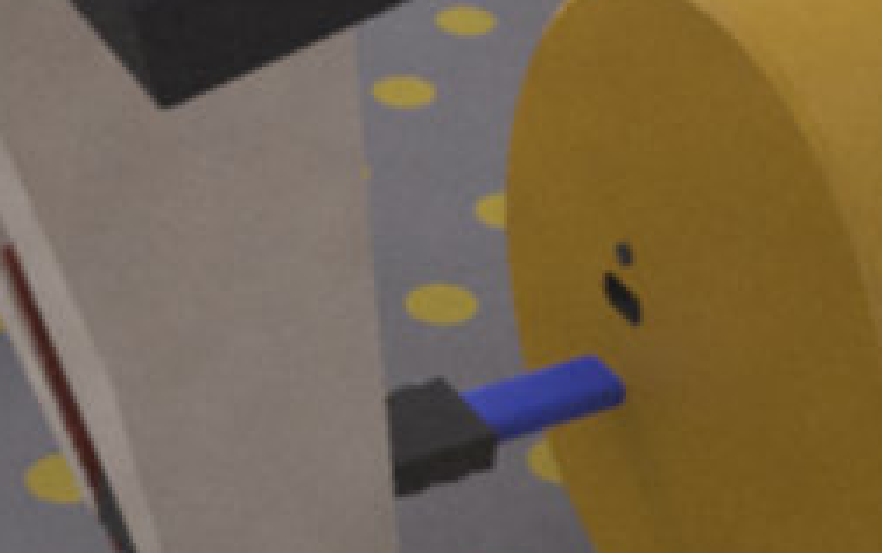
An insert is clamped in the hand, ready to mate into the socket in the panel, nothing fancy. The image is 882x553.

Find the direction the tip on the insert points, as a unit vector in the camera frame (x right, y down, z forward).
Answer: [0.80, -0.18, 0.57]

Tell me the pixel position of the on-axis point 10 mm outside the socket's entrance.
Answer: [513, 326]

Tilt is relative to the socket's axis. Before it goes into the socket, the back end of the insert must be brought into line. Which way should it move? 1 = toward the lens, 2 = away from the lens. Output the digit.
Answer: 2

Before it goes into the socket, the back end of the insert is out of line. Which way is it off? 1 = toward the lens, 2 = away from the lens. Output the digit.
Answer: 1

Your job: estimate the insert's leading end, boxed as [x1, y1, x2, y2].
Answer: [586, 354, 627, 405]

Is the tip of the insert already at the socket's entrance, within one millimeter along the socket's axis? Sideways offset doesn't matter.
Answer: Yes

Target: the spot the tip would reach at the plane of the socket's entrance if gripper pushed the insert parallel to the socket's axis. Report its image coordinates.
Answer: [612, 377]

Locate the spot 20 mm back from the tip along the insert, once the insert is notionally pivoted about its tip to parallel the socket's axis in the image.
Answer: [387, 438]

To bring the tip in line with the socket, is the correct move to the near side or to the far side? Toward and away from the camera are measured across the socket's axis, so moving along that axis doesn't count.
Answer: Near side

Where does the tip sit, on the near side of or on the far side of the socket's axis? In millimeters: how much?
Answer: 5 mm to the far side

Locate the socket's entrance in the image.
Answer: [622, 298]

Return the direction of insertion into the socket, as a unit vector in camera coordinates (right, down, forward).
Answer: [0.86, -0.18, 0.49]

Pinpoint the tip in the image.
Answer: [606, 379]

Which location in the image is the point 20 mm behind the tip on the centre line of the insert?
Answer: [399, 442]
